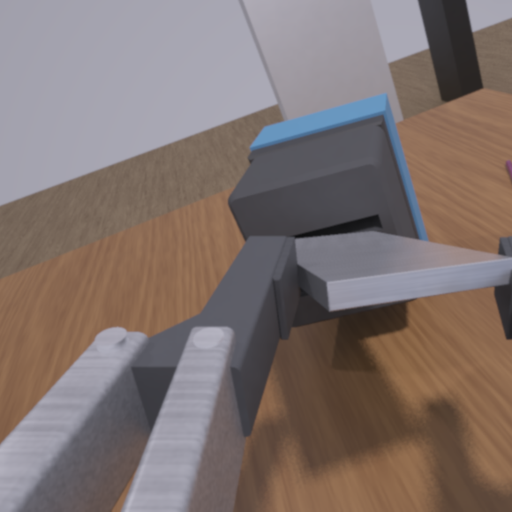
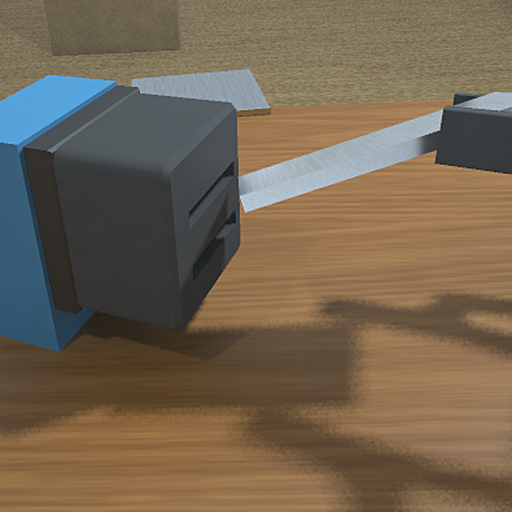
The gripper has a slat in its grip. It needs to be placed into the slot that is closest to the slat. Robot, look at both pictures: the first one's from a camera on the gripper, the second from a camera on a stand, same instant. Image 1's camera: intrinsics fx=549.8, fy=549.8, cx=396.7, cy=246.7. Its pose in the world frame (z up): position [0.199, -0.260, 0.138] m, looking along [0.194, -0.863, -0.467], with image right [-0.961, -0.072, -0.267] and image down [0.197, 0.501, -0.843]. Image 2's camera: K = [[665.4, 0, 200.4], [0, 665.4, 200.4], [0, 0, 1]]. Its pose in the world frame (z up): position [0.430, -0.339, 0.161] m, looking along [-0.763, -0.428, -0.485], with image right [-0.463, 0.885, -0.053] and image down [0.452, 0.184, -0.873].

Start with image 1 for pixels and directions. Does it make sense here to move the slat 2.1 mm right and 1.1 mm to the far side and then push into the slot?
Not yet. Tilt the slat's tail end 14° left and 28° to the far side, pivoting on its leading end. Twist it 15° counterclockwise, as seen from its tail end. Then make that move, and push it straight in.
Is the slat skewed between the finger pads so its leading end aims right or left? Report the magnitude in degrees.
20° left
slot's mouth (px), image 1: [329, 234]
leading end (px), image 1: [320, 244]
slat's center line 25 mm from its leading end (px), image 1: [338, 250]
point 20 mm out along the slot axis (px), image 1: [322, 262]
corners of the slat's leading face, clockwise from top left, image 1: [263, 242], [372, 231], [373, 245], [264, 257]
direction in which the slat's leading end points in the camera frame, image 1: [-0.35, -0.08, 0.93]
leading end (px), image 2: [240, 193]
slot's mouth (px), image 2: [213, 192]
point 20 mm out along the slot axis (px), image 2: [270, 201]
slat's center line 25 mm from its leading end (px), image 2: [315, 169]
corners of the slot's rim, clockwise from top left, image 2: [233, 160], [234, 175], [189, 229], [188, 212]
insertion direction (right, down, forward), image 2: [-0.92, -0.15, 0.37]
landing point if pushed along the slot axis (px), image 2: [211, 189]
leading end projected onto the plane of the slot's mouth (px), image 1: [323, 230]
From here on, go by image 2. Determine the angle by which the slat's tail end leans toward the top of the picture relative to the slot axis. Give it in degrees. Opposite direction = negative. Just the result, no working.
27
